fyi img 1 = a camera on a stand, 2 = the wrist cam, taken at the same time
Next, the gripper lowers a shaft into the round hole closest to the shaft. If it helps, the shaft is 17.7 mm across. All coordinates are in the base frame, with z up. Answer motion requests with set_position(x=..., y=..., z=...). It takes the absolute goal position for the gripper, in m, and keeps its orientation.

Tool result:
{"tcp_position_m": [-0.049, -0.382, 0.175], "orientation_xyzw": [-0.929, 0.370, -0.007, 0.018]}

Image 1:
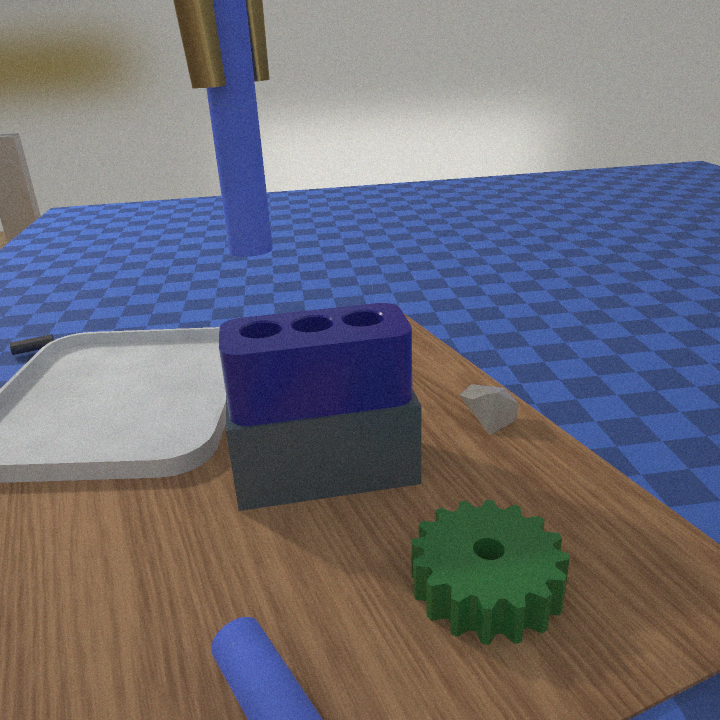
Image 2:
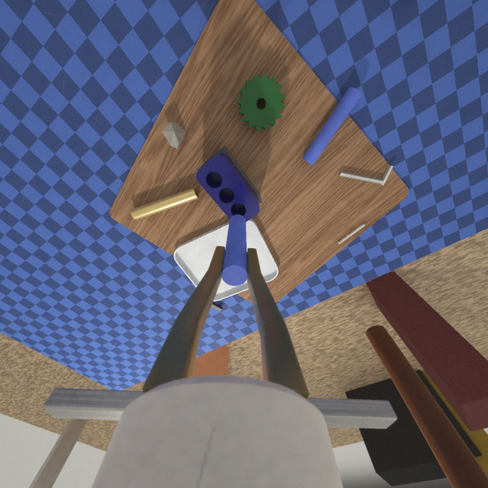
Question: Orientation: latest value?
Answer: [-0.929, 0.370, -0.007, 0.018]

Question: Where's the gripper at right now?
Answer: [-0.049, -0.382, 0.175]

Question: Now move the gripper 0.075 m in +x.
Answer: set_position(x=0.026, y=-0.382, z=0.175)
